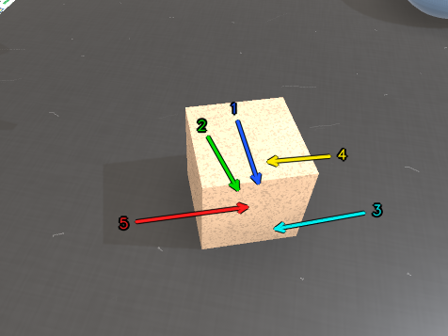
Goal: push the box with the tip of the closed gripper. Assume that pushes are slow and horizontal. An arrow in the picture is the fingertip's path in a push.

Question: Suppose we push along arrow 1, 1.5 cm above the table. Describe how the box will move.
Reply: It slides, and turns clockwise by about 30° (seen from above).

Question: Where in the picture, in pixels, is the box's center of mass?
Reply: (242, 173)

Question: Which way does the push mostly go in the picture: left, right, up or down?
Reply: down

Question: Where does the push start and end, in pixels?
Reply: From (237, 121) to (258, 182)
